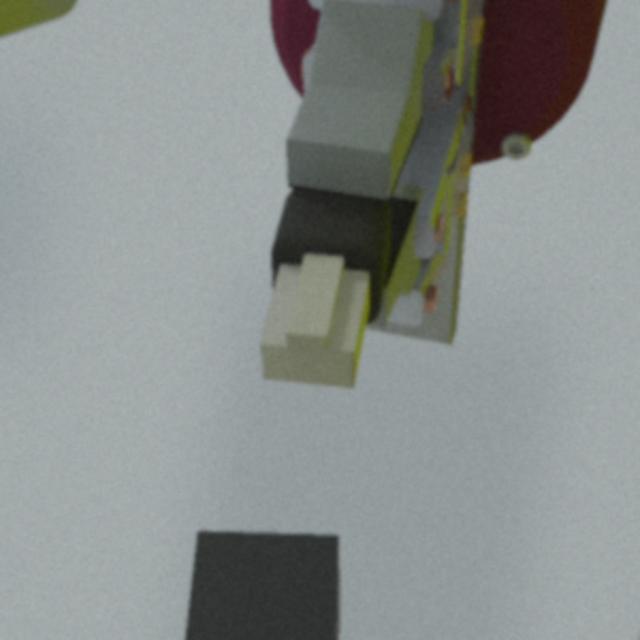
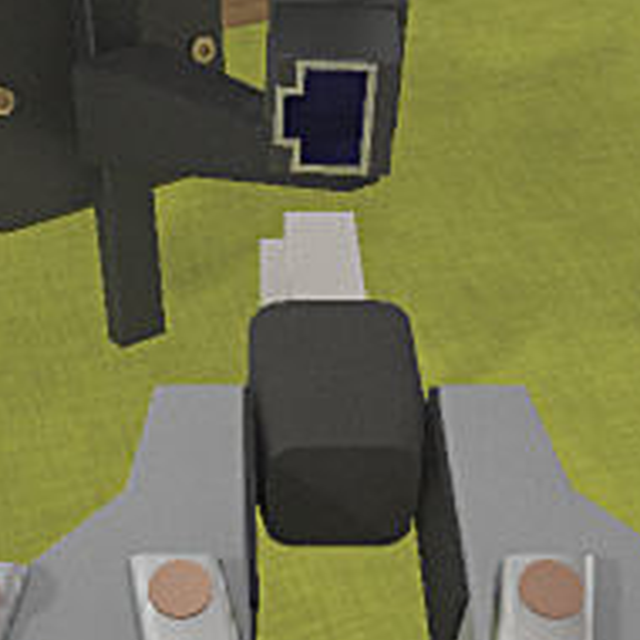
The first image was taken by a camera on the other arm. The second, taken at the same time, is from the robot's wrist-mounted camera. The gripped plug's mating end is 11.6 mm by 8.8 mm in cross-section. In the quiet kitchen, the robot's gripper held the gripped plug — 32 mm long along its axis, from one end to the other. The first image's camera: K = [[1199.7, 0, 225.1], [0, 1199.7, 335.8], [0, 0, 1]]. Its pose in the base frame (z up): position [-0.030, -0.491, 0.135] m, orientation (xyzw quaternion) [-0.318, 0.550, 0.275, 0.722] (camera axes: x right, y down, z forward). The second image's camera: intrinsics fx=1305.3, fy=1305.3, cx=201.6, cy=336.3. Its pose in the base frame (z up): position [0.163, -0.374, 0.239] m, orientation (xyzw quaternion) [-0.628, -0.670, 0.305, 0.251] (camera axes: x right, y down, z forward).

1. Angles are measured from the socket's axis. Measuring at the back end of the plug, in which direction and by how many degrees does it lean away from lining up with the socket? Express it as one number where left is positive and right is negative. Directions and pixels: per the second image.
-5°

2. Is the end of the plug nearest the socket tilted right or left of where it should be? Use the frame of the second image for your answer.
left

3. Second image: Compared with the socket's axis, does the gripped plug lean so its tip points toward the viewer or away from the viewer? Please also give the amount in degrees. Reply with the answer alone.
7 degrees toward

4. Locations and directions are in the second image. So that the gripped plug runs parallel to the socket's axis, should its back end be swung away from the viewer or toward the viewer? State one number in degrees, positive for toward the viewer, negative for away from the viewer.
7

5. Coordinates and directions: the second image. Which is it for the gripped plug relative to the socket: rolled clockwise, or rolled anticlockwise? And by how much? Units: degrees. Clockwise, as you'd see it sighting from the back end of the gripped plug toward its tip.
0 degrees

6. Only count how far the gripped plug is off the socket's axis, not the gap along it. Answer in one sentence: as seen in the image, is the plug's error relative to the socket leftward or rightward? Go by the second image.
Its error is leftward.

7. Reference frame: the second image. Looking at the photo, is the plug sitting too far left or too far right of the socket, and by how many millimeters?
Too far left, 1 mm

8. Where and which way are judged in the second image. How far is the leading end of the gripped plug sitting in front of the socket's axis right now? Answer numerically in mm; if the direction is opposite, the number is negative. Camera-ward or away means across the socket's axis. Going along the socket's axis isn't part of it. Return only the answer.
-3

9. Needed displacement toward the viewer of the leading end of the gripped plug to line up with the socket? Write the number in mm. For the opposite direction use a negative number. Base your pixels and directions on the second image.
3
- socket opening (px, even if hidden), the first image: (271, 564)
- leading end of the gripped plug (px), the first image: (306, 366)
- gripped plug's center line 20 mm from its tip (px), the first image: (330, 261)
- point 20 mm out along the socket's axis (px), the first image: (281, 418)
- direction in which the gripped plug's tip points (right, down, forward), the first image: [-0.21, 0.69, -0.69]
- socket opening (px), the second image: (333, 118)
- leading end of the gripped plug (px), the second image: (315, 257)
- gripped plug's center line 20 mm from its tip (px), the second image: (330, 394)
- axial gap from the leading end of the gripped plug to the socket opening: 27 mm
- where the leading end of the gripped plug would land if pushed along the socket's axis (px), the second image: (320, 140)
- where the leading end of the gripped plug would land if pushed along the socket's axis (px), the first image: (296, 559)

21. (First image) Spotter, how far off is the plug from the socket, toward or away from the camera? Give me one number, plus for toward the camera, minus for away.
+2 mm
